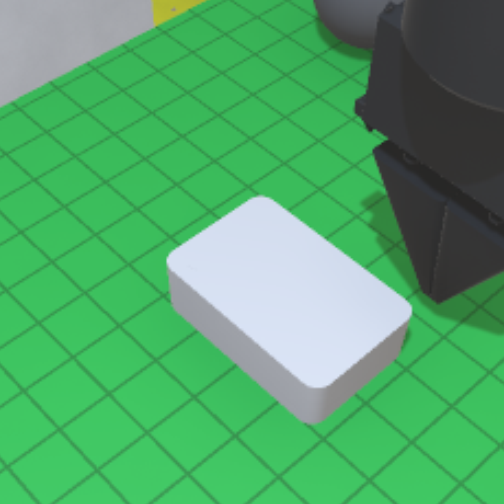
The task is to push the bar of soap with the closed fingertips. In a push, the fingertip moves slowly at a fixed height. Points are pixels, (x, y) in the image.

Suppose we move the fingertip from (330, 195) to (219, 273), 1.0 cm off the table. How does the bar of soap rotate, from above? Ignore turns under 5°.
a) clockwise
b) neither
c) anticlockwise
c
